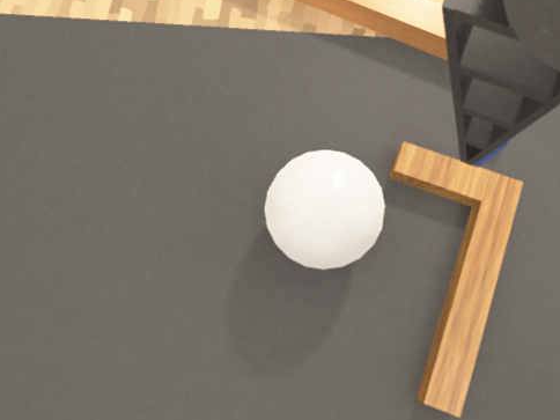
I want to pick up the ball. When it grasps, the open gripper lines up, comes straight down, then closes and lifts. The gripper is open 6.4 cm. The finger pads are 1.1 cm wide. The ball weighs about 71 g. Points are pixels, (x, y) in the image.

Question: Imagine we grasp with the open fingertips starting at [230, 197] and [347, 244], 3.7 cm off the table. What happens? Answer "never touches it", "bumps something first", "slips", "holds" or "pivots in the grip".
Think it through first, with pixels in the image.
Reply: Way in: a finger hits the ball at [358, 228].
Answer: bumps something first
